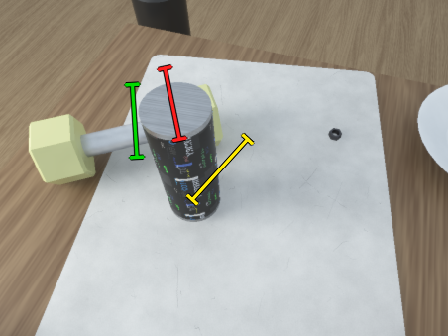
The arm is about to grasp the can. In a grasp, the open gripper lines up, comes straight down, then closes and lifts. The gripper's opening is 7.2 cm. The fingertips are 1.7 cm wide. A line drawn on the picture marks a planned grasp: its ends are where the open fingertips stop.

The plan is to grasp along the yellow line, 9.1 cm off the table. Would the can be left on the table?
Yes
